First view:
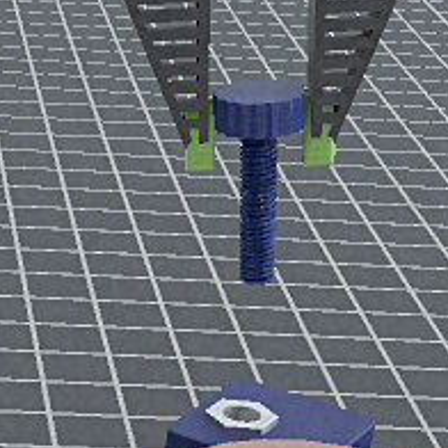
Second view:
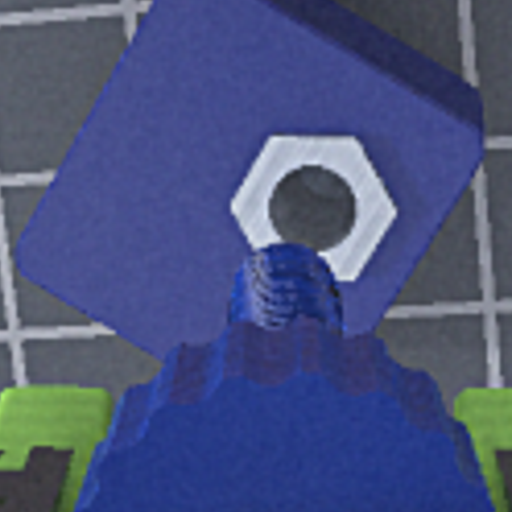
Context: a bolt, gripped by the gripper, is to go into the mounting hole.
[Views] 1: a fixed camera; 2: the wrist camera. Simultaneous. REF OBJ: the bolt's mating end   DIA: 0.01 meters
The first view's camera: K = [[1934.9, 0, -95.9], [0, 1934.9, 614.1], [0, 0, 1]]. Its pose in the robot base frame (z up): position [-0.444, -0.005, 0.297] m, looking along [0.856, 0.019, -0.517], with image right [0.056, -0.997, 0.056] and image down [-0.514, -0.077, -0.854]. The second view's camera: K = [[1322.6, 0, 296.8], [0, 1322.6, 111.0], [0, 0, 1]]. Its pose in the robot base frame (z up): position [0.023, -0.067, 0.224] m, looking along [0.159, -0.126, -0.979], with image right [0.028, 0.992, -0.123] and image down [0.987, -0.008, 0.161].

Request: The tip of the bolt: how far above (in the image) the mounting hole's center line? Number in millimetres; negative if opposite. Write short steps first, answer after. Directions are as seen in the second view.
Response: Leading end at x=285, y=291, mounting hole at x=312, y=209
Gap along the axis ≈ 41.2 mm
Pushed straight in, it lands at x=330, y=192
Its miss has a component of 17.7 px toward the top of the picture
Scale that way ≈ 7.96 px/mm
Offset = 17.7 / 7.96 = 2.2 mm
So: 2.2

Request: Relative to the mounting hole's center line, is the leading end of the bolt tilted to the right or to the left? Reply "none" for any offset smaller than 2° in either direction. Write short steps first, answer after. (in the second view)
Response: Leading end at x=285, y=291
30 mm back along its center line: x=285, y=424
If it were straight, that would be at x=228, y=418
The difference has a component of 56.0 px to the right
At about 14.23 px/mm, that's 56.0 / 14.23 = 3.9 mm
Its back end leans asin(3.9 / 30) = 7° that way, so its leading end points to the left
So: left
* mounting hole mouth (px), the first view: x=242, y=413
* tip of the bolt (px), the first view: x=256, y=279
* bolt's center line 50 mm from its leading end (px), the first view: x=259, y=95
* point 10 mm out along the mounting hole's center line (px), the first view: x=247, y=381
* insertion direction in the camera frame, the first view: [-0.06, 0.85, 0.52]
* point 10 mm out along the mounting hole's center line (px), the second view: x=302, y=229
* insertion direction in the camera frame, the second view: [0.12, -0.16, 0.98]
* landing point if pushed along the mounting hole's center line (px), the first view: x=234, y=416

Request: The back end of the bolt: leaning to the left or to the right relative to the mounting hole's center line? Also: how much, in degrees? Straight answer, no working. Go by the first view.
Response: left, 8°

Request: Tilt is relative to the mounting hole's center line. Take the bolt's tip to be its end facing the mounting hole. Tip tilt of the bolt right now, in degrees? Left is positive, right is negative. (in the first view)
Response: -8°
